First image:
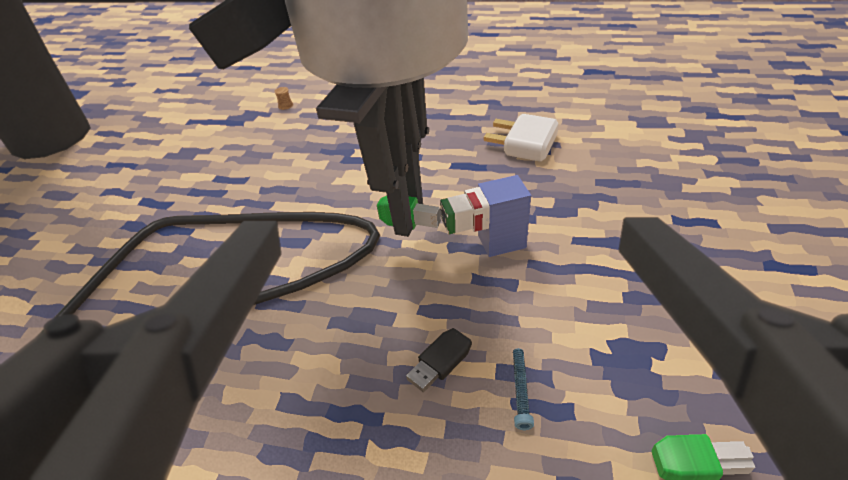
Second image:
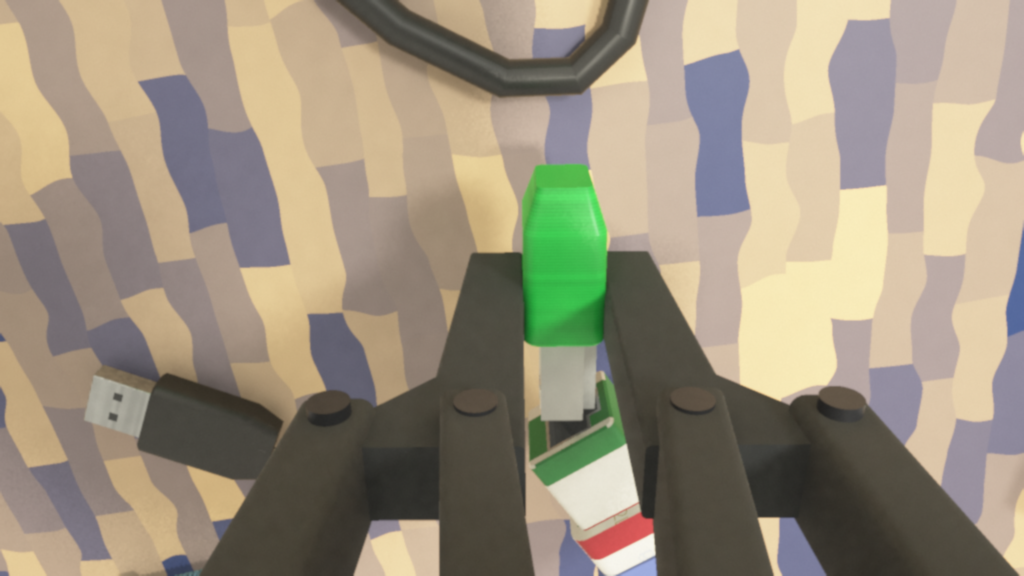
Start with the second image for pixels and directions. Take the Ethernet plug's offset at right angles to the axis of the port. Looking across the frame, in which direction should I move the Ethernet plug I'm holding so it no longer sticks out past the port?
To the left.
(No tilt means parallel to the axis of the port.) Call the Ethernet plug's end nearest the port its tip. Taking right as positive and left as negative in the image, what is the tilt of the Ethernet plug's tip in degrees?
-32°
